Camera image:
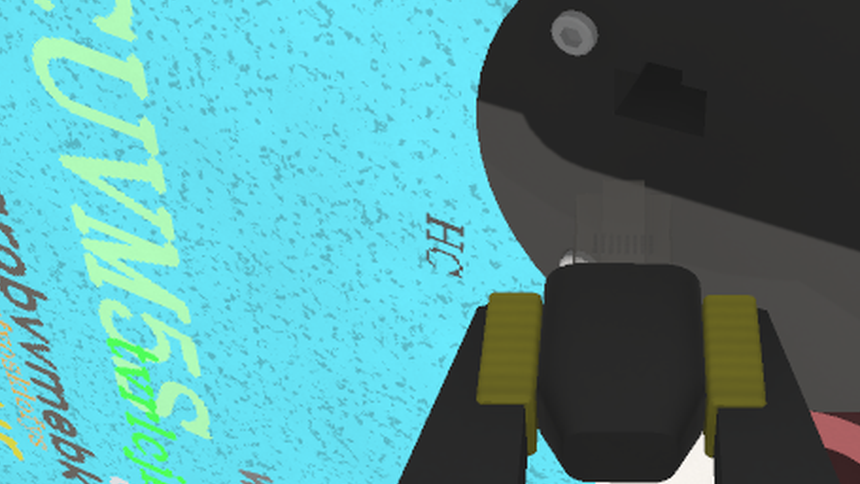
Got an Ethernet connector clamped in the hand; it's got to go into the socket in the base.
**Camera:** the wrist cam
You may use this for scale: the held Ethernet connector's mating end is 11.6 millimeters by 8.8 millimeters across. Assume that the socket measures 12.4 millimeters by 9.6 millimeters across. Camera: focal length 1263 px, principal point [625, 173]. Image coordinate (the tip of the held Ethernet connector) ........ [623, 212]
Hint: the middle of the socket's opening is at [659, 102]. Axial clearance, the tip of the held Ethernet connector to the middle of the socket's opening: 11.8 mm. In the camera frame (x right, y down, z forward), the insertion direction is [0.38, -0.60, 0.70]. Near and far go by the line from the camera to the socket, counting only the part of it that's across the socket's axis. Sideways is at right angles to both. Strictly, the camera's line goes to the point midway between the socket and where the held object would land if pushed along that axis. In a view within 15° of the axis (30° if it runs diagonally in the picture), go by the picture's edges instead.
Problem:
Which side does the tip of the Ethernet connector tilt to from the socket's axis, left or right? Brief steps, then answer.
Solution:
Tip at [623, 212]
30 mm back along its center line: [621, 403]
If it were straight, that would be at [517, 386]
The difference has a component of 95.9 px right
At about 9.37 px/mm, that's 95.9 / 9.37 = 10.2 mm
Its rear end leans asin(10.2 / 30) = 20° that way, so its tip points left
So: Left

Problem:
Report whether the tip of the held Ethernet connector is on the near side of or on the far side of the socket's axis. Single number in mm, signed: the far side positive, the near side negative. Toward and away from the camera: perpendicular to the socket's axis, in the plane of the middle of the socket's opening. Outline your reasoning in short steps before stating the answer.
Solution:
Tip at [623, 212], socket at [659, 102]
Gap along the axis ≈ 11.8 mm
Pushed straight in, it lands at [657, 155]
Its miss has a component of 45.7 px to the far side
Scale that way ≈ 5.72 px/mm
Offset = 45.7 / 5.72 = 8.0 mm
So: 8.0

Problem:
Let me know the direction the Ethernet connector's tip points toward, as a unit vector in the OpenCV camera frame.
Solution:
[0.01, -0.65, 0.76]

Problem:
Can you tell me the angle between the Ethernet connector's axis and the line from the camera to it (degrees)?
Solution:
42°

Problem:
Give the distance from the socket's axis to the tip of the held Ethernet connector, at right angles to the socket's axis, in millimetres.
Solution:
8.7 mm
